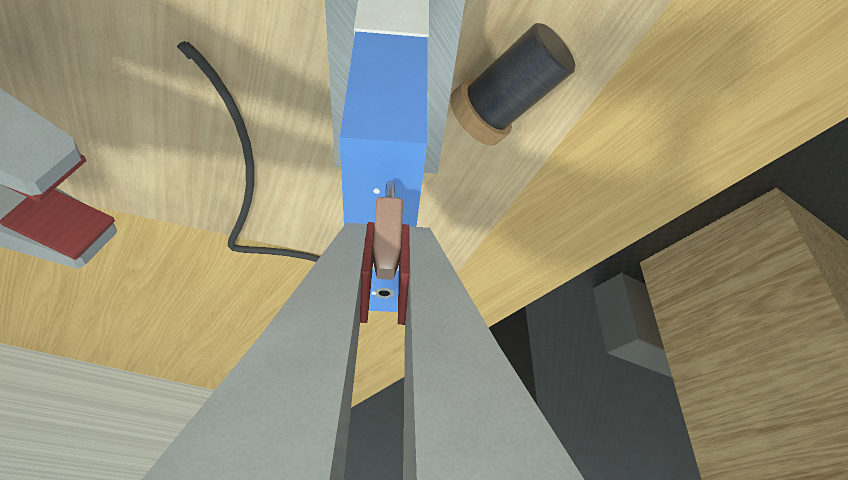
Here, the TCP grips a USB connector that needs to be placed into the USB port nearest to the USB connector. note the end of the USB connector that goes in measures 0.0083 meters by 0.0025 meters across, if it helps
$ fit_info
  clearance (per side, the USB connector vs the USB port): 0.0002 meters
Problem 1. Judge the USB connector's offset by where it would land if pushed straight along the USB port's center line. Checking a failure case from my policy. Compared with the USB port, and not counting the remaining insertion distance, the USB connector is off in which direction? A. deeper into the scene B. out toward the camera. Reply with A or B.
B
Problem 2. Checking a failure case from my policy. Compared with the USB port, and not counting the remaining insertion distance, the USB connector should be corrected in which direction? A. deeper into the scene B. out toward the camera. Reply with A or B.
A
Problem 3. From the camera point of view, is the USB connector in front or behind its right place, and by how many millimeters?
In front, 4.9 mm
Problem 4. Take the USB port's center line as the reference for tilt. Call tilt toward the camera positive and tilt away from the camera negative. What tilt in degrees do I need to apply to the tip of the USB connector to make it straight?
-10°
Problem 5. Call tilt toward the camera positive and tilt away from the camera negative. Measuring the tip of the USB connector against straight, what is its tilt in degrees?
+10°
